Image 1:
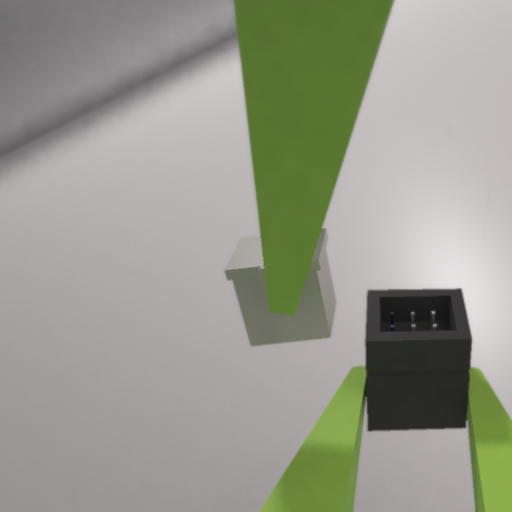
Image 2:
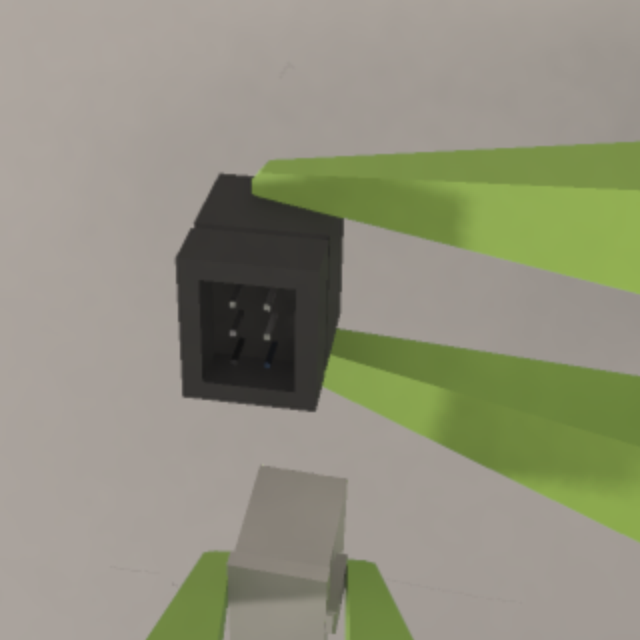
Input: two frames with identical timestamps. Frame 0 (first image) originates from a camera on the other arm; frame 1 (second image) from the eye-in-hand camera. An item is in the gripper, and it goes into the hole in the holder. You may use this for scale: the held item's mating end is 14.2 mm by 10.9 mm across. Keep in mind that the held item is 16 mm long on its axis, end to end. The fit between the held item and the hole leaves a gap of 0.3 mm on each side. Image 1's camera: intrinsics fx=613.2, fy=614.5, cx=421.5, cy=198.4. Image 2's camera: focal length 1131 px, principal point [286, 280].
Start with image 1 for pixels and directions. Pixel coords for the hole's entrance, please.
[416, 313]
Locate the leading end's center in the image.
[295, 324]
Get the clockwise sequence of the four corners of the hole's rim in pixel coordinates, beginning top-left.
[379, 296], [450, 295], [456, 330], [379, 331]
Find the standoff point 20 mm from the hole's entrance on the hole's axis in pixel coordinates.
[418, 224]
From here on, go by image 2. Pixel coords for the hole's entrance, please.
[247, 337]
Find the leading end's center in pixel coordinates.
[303, 508]
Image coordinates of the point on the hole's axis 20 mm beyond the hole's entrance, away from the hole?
[208, 443]
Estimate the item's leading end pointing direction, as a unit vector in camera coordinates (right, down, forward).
[0.20, -0.61, 0.76]
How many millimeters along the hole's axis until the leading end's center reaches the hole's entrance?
3 mm
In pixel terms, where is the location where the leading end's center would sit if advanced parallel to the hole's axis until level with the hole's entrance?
[307, 489]
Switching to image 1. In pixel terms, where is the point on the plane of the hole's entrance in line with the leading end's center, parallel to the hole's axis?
[297, 339]
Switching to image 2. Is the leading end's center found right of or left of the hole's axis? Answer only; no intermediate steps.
Right
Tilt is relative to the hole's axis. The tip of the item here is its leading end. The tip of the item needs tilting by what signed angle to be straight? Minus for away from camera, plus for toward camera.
-7°
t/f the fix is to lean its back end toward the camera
true
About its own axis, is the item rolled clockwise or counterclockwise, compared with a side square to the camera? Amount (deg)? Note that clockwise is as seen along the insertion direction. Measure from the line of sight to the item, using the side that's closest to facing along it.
8 degrees counterclockwise
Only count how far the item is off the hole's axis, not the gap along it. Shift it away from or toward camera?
Toward
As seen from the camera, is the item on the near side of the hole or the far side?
far
